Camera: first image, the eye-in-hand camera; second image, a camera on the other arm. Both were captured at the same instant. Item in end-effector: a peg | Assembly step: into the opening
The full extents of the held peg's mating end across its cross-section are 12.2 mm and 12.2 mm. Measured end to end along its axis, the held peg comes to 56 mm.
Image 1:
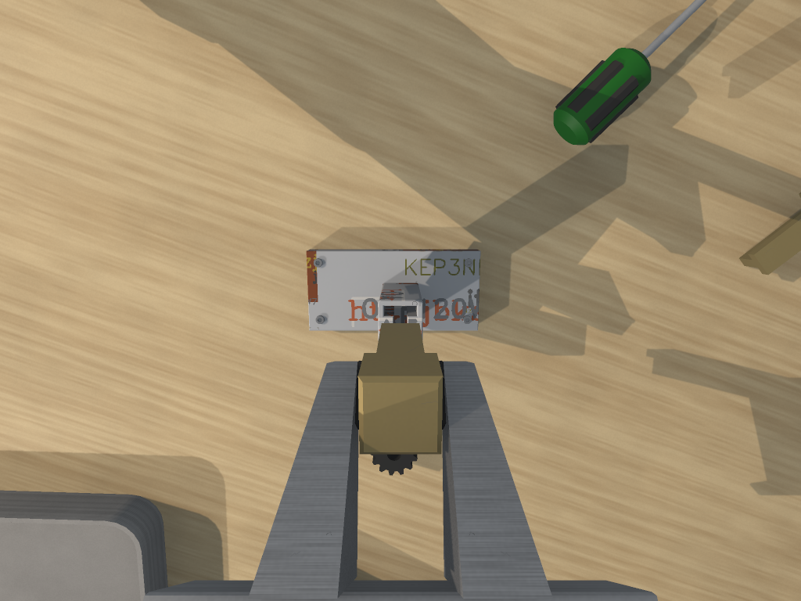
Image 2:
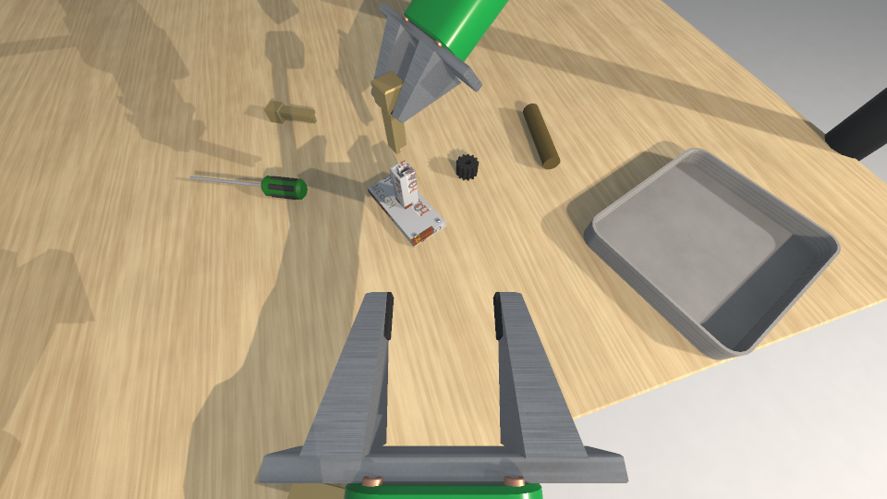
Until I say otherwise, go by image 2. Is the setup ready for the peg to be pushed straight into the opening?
Yes. It's lined up and straight, so slide it straight in.
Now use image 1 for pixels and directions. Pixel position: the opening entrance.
(400, 322)
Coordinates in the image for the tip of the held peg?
(400, 341)
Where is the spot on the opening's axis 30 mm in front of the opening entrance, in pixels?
(400, 344)
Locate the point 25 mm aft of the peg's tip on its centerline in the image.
(400, 367)
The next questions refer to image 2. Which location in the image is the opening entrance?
(402, 169)
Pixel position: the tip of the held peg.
(398, 146)
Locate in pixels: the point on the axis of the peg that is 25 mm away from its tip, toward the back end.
(394, 120)
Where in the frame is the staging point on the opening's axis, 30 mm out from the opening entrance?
(398, 143)
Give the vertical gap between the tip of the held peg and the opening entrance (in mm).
27.0
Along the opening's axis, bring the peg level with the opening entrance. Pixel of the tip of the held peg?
(402, 169)
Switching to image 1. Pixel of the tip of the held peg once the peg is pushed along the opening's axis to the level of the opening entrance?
(400, 321)
